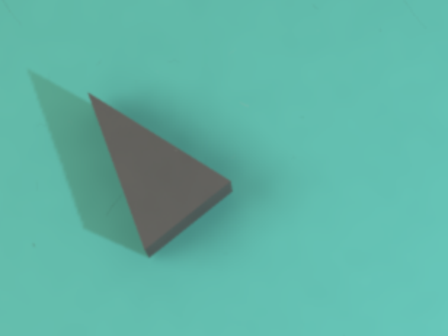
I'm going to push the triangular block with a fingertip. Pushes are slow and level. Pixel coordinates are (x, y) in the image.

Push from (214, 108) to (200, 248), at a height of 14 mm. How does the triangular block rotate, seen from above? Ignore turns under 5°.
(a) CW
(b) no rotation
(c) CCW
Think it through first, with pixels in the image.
In the image, it goes mostly down.
The center of mass is at (156, 179).
The push's line passes right of the center of mass.
Pushing down, right of the center of mass, turns it clockwise.
Answer: a
